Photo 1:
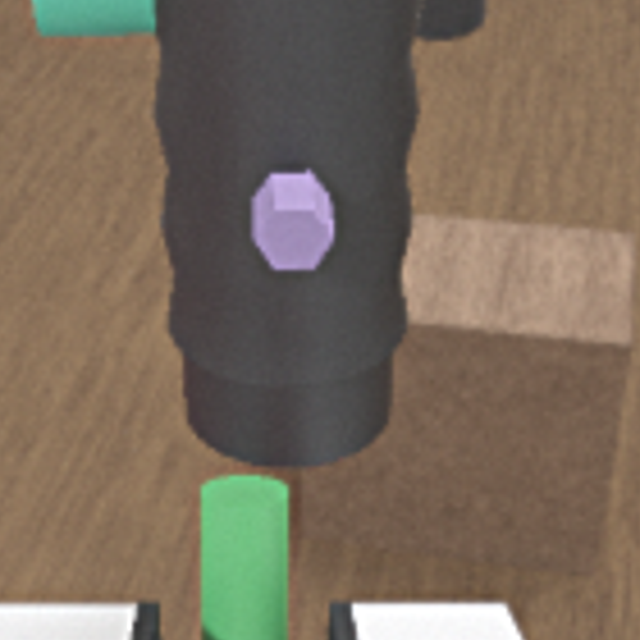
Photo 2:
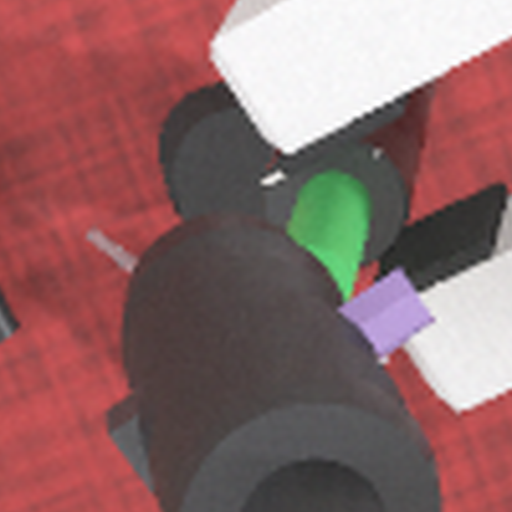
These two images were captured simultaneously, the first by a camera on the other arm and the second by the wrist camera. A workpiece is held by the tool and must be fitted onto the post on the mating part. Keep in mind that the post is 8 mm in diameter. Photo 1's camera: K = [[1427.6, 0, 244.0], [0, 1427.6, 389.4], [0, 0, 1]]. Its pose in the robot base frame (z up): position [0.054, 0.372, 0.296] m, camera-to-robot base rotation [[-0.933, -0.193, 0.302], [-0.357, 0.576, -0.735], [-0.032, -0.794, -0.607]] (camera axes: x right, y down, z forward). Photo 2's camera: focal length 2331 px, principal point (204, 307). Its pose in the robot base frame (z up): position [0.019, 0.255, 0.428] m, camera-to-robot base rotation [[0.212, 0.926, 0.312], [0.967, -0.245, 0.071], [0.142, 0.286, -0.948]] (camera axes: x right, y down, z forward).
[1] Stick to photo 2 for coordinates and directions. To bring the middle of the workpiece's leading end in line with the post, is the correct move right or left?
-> right
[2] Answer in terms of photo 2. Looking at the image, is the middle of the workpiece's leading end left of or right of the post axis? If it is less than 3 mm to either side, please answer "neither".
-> left
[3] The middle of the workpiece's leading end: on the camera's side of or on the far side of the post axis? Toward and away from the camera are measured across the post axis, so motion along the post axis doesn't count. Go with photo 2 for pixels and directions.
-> far side
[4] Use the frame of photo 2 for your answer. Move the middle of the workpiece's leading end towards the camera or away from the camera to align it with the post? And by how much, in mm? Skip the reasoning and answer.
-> 2.6 mm towards
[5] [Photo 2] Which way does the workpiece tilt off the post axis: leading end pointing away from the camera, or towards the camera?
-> away
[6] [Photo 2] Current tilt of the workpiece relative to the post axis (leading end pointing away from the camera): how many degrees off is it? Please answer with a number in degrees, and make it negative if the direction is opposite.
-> 13
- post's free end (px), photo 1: (244, 491)
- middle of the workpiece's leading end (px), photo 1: (288, 406)
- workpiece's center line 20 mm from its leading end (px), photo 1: (286, 219)
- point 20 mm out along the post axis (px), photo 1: (244, 275)
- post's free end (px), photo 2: (312, 283)
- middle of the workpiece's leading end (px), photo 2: (223, 307)
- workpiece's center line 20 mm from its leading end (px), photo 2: (249, 373)
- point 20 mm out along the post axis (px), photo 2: (285, 376)
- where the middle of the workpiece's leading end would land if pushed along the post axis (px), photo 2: (232, 282)
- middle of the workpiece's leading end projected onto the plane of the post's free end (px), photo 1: (287, 464)
